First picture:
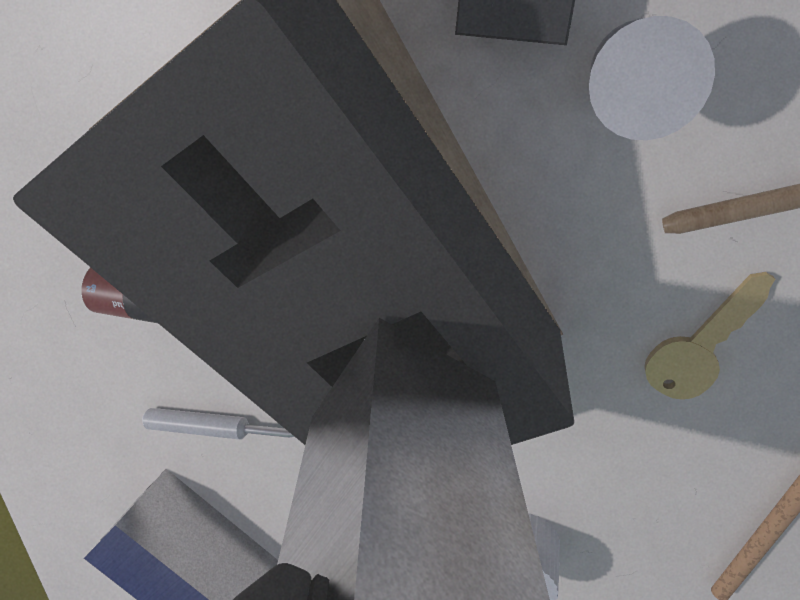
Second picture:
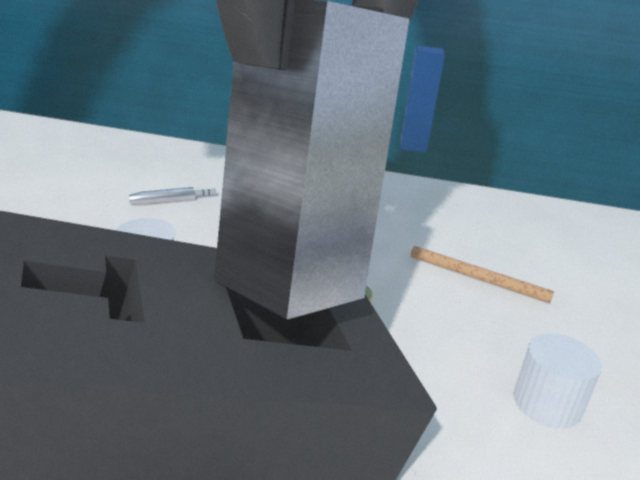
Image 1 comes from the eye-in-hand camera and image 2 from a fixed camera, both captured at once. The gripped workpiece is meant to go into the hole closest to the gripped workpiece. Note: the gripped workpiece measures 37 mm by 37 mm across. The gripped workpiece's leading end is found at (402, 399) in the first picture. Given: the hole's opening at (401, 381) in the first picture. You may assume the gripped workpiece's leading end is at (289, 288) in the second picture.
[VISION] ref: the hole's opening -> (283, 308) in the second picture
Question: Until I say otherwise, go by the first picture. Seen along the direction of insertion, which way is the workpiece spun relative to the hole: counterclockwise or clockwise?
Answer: It's spun counterclockwise.
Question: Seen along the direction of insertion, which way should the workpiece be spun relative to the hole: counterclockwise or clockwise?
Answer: It should be spun clockwise.
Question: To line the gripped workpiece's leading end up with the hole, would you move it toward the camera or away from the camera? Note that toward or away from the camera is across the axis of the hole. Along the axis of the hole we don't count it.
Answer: Away
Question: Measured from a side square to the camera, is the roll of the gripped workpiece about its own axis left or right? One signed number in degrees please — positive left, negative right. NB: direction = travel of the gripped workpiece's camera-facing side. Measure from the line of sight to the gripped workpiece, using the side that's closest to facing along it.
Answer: -31.4
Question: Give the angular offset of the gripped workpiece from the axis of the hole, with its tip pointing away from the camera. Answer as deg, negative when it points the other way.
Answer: +15.7
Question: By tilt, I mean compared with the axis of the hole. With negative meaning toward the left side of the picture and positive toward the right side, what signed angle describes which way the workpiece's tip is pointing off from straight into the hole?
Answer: -3.6°
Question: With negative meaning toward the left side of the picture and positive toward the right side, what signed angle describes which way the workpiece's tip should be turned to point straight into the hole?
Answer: +3.6°
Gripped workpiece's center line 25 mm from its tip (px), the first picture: (401, 459)
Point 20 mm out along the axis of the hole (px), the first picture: (394, 438)
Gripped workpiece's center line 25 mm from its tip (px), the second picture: (298, 219)
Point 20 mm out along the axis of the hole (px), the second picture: (304, 261)
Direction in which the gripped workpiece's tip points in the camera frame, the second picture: [-0.13, 0.95, 0.27]
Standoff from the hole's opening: 7.5 mm
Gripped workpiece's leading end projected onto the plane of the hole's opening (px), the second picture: (281, 306)
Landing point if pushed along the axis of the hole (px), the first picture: (404, 379)
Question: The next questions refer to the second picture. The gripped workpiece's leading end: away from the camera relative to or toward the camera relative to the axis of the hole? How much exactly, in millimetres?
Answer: 1.0 mm away
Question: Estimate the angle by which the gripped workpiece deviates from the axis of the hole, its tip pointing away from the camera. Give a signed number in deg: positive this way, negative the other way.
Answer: -6.7
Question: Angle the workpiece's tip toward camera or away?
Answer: away
